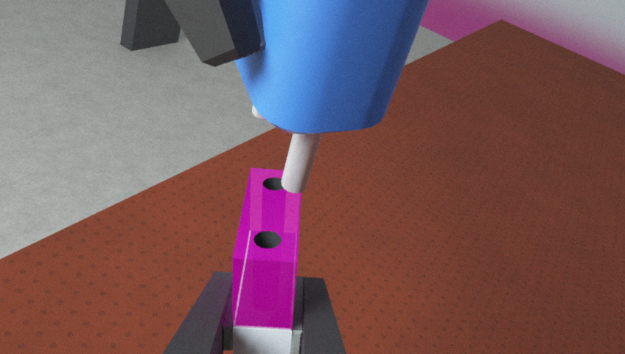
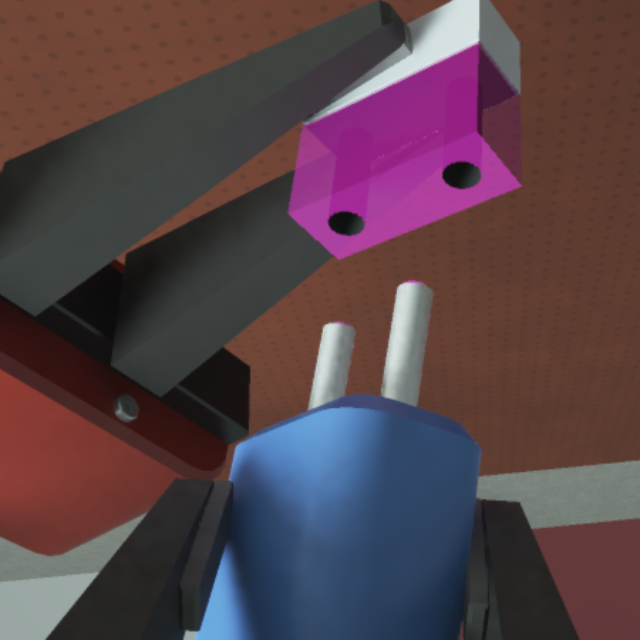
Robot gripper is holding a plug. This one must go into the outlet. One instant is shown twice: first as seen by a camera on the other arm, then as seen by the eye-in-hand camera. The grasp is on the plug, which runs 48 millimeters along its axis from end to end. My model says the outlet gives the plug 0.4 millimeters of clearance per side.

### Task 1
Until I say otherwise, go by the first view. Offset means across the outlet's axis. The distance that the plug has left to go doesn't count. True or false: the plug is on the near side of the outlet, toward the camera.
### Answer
True
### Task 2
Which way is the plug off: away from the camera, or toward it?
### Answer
toward
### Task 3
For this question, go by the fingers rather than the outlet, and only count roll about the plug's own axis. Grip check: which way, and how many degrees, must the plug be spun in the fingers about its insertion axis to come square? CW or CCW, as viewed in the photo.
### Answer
CCW 30°
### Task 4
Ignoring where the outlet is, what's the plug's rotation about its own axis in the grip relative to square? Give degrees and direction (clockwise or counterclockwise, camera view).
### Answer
30° clockwise
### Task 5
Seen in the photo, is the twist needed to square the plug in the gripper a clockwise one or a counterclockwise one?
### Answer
It's a counterclockwise twist.
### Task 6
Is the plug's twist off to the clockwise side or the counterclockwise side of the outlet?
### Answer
counterclockwise
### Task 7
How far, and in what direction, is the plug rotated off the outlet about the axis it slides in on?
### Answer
22 degrees counterclockwise
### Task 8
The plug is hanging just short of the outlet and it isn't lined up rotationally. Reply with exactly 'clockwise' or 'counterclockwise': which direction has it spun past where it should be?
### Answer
counterclockwise
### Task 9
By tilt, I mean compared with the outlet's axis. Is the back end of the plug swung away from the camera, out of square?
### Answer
No
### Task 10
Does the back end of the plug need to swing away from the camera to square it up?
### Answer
Yes
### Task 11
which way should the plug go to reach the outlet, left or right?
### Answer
left
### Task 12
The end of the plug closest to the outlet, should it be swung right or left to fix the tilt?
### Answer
It should be swung right.
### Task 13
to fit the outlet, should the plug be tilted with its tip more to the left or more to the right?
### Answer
right
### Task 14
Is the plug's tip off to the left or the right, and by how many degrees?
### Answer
The left, 7°
